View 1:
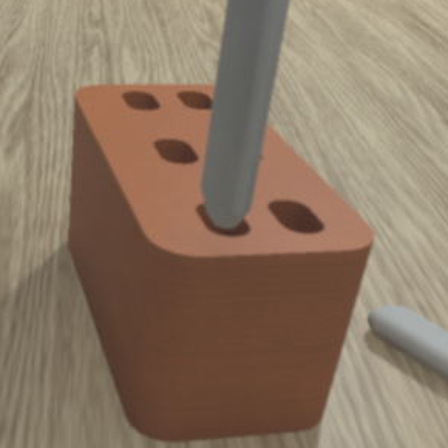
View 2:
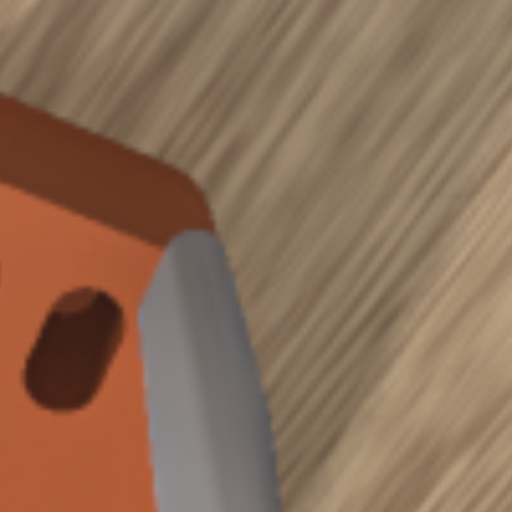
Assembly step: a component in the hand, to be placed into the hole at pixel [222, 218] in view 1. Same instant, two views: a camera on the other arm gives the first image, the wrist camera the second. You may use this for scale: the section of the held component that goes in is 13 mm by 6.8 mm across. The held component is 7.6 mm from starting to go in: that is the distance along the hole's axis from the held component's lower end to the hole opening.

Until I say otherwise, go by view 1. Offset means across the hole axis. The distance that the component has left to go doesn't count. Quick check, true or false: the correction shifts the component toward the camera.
False

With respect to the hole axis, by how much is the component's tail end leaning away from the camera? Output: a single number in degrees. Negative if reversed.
-0.1

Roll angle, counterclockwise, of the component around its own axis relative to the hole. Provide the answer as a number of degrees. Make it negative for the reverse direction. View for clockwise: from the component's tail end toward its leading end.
0.0
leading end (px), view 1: (221, 218)
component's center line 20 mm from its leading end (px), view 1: (240, 105)
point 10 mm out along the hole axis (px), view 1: (230, 170)
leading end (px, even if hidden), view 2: (181, 276)
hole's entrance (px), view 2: (74, 350)
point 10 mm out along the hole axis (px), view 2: (74, 382)
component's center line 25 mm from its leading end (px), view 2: (195, 355)
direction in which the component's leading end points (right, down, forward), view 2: [-0.10, -0.20, 0.97]
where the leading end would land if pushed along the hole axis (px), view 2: (177, 256)
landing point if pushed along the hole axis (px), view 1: (215, 256)

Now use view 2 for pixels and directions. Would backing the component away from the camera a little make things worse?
No

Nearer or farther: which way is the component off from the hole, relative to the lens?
Nearer
